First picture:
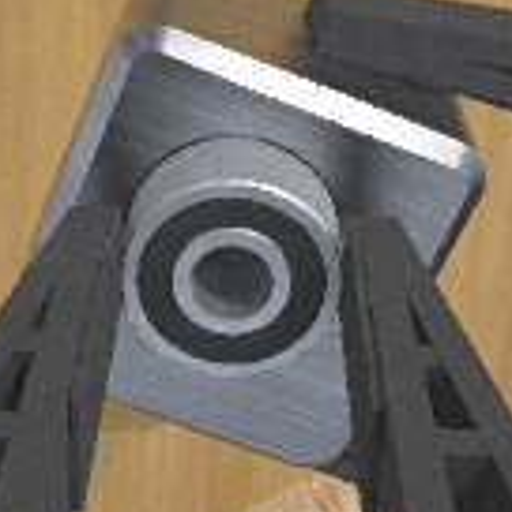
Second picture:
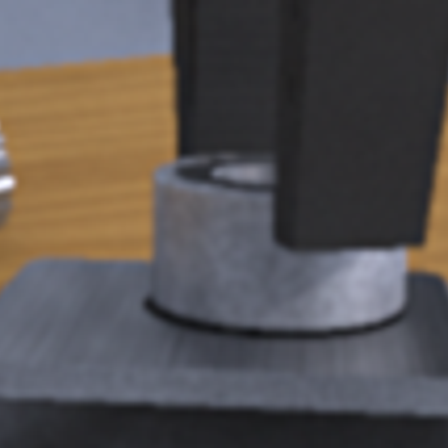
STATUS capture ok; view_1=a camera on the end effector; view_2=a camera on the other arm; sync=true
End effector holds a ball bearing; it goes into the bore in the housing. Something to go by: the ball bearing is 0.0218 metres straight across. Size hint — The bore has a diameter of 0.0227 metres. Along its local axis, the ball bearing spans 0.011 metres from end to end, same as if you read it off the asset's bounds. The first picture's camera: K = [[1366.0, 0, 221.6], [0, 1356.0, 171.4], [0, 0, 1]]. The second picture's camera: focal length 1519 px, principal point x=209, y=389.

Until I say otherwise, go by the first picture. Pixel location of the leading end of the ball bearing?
x=232, y=234
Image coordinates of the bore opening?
x=232, y=233
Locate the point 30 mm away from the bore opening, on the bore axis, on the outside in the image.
x=226, y=390
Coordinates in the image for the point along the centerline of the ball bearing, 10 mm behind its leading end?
x=231, y=279
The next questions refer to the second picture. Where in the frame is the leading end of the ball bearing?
x=276, y=296
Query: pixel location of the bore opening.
x=273, y=305
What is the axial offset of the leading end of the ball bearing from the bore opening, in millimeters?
1 mm
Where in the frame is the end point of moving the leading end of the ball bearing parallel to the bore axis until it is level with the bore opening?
x=276, y=305
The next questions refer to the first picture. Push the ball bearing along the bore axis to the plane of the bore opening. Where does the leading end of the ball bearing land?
x=233, y=231
